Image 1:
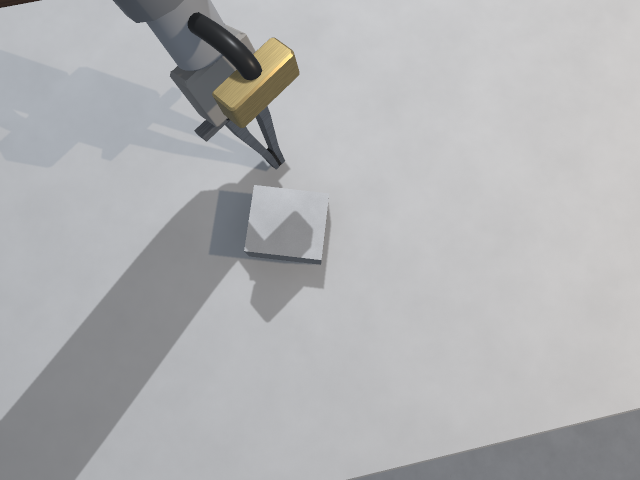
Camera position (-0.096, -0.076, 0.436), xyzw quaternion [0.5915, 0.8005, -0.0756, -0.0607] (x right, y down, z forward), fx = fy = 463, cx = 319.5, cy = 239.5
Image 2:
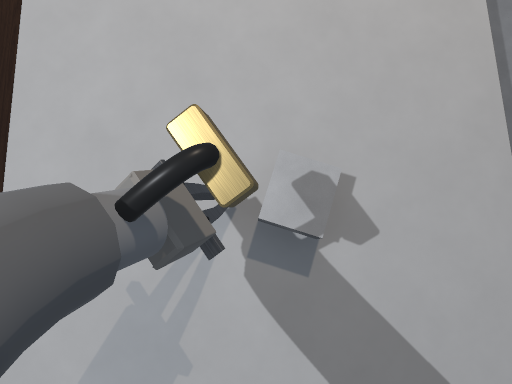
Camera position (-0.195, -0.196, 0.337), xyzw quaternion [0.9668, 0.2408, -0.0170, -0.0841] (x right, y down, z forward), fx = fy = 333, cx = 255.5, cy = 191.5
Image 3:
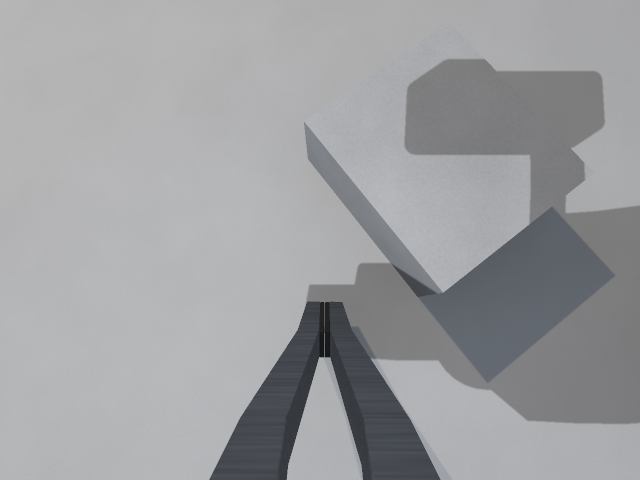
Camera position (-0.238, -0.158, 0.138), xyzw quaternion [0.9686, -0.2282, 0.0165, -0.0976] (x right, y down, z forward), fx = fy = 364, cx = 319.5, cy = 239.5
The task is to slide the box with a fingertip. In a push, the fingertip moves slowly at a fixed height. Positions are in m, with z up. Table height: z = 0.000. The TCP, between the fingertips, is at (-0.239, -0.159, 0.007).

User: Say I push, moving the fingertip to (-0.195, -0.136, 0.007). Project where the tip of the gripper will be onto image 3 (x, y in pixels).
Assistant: (402, 206)

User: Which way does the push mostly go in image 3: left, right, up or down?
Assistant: up

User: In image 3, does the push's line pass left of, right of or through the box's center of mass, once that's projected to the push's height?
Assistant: Through it

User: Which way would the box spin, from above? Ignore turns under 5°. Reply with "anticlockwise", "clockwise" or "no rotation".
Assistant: no rotation

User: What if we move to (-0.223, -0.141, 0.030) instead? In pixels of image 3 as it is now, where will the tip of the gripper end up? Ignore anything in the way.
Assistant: (345, 236)
